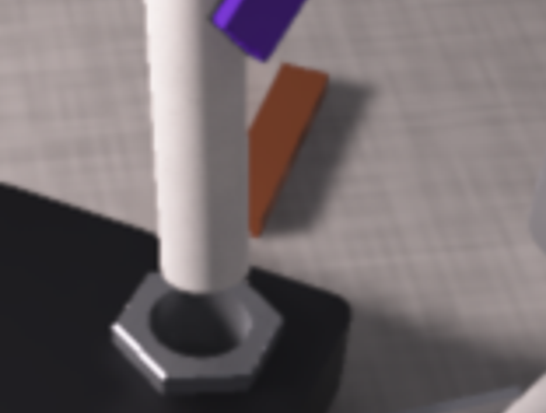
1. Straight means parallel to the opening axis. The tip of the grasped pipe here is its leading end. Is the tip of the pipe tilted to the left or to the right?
The tip is tilted to the right.

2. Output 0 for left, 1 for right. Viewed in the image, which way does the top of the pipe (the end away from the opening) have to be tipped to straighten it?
1

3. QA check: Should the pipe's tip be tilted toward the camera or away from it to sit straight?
The tip should be tilted 5.8° away from the camera.

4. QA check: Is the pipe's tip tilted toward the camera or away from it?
The tip is tilted 5.8° toward the camera.

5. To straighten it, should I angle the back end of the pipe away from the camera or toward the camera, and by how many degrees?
Toward the camera, 5.8 degrees

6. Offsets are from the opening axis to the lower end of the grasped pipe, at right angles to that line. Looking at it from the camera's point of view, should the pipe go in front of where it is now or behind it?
front

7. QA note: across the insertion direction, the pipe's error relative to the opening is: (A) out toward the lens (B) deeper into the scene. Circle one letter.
B

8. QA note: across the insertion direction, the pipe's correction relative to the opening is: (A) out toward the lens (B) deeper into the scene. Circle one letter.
A
